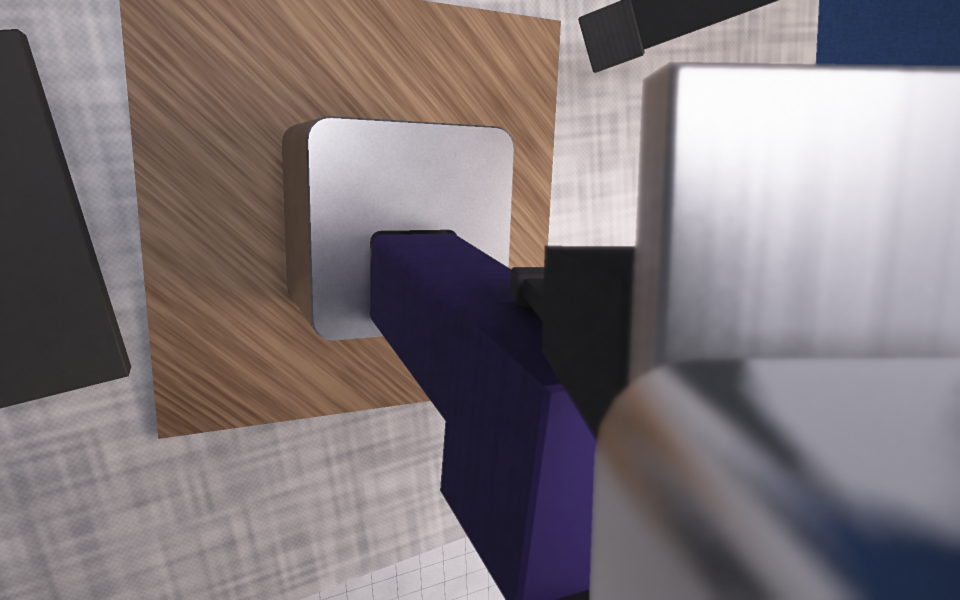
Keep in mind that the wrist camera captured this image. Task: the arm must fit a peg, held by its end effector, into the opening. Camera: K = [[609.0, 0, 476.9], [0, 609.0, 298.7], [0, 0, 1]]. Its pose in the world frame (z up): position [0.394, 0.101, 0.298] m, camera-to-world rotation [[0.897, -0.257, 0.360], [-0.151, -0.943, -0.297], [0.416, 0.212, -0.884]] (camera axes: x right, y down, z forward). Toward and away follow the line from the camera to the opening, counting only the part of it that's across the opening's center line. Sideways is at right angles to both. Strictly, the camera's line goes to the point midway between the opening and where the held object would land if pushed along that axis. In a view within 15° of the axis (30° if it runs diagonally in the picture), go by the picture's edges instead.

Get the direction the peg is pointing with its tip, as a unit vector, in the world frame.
[0.03, 0.12, -0.99]

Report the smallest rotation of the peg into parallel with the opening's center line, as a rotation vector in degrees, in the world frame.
[-7, 1, 0]

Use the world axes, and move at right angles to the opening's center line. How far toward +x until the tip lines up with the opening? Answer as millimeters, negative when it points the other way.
1.0

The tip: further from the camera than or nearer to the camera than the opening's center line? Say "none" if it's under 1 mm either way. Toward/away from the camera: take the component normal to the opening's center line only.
none

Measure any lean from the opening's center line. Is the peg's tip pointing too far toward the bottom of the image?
No

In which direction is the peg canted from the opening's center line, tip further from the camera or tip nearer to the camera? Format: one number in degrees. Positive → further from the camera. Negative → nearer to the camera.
-3

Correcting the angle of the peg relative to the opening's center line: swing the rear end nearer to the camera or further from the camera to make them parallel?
nearer
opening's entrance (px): (415, 275)
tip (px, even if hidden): (414, 277)
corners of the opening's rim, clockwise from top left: (370, 230), (458, 229), (455, 316), (370, 323)
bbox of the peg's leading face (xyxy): [372, 235, 456, 319]
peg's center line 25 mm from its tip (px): (436, 297)
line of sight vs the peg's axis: 26°
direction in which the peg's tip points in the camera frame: [-0.41, -0.33, 0.85]
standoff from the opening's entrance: 2.1 mm
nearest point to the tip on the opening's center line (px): (416, 276)
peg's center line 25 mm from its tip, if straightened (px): (437, 290)
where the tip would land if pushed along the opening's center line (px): (412, 276)
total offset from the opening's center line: 1.0 mm
